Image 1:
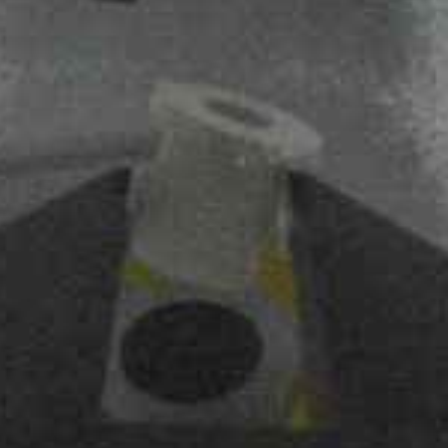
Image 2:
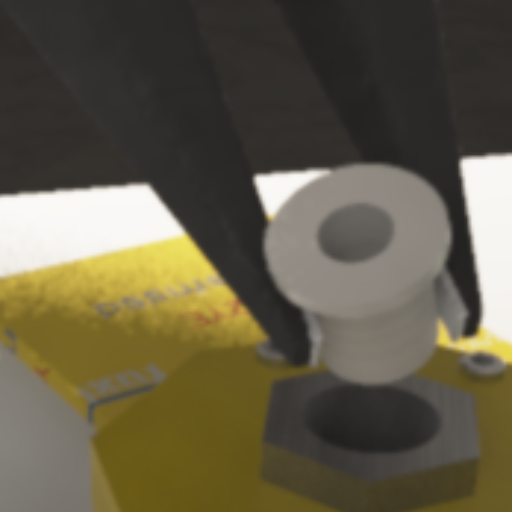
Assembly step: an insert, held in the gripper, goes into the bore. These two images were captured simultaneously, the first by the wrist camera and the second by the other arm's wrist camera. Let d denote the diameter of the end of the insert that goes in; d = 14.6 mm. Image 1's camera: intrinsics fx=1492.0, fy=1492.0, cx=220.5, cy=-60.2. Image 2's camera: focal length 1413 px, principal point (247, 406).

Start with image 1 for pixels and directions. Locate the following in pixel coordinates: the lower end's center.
(190, 260)
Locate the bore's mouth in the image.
(190, 349)
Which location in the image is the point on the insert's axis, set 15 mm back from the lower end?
(230, 137)
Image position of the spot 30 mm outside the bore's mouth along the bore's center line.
(176, 138)
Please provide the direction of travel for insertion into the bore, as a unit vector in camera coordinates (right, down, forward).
[0.04, 0.88, 0.47]
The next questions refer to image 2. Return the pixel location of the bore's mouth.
(371, 417)
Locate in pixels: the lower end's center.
(377, 332)
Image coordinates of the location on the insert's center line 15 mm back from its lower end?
(359, 249)
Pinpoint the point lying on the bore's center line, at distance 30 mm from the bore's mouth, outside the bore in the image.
(390, 184)
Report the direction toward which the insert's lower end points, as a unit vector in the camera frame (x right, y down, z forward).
[0.21, 0.56, 0.80]
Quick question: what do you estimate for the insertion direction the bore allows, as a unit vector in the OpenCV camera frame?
[-0.03, 0.87, 0.50]
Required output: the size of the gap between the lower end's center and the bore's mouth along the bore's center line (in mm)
12 mm
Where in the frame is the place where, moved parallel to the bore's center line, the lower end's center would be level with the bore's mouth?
(370, 423)
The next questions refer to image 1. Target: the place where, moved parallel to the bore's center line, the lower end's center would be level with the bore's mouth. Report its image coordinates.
(196, 341)
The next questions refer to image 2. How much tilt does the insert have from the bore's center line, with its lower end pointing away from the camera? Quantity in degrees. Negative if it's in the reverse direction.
27
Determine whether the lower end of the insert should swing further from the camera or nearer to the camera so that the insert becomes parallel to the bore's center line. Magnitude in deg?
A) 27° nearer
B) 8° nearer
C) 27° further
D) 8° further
A
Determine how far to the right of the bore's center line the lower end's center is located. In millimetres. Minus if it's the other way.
0
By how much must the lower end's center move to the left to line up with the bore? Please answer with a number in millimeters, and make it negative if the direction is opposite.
0
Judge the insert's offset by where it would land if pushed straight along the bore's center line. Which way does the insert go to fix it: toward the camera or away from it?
Away from the camera, 1 mm.
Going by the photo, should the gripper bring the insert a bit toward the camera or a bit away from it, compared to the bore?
A bit away from the camera, 1 mm.
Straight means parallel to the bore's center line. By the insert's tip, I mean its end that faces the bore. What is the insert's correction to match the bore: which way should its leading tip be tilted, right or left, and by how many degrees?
Left, 10 degrees
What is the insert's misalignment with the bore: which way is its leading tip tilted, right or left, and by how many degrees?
Right, 10 degrees
